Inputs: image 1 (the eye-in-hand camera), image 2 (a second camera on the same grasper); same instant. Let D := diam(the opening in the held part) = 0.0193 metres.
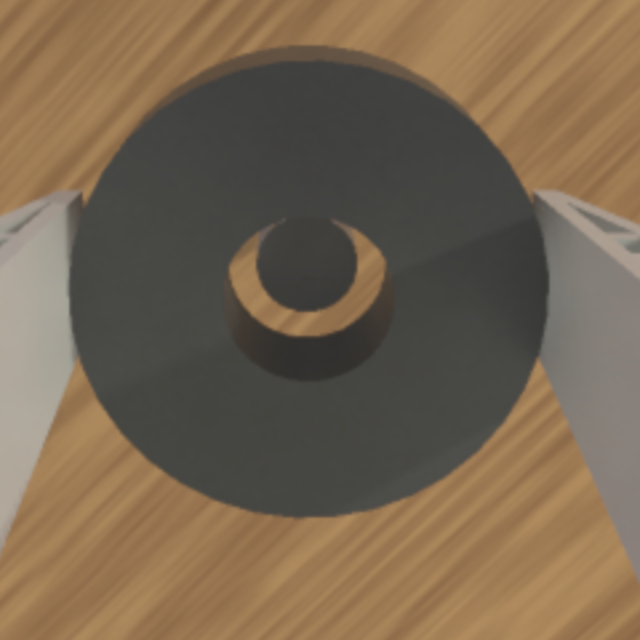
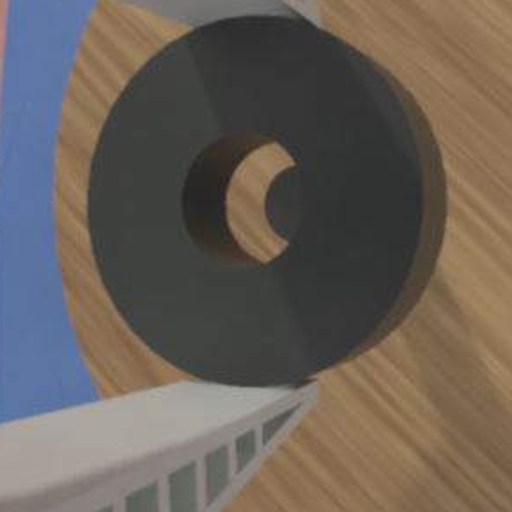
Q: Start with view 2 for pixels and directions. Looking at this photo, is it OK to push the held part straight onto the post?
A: Yes. It's lined up and straight, so push it straight on.
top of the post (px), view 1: (307,264)
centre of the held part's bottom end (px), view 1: (307,262)
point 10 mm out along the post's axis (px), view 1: (307,288)
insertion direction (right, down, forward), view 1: [0.00, -0.25, 0.97]
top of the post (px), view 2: (300,204)
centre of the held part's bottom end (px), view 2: (281,203)
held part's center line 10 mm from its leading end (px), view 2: (254,201)
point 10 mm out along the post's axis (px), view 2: (275,202)
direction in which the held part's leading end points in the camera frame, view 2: [0.30, 0.00, 0.95]
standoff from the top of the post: 4.4 mm
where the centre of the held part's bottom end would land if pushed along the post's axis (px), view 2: (291,204)
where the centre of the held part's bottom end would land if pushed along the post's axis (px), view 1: (306,252)
